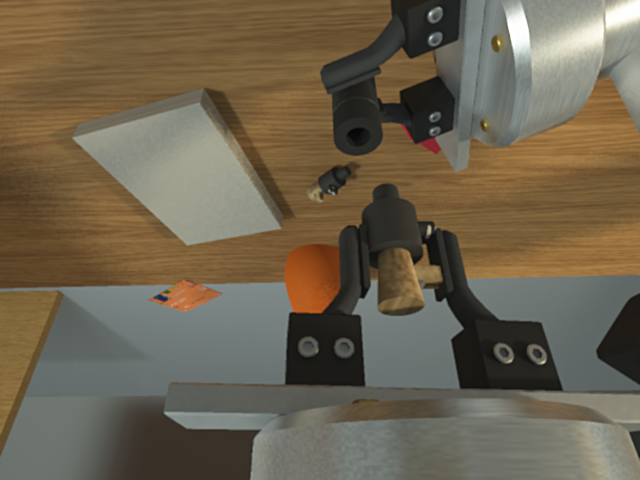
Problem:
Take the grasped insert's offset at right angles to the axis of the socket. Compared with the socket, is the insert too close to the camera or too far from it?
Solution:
Too far

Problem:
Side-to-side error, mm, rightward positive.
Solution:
6.7 mm

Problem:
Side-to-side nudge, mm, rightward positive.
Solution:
-6.7 mm

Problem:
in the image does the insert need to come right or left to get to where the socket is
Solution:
left
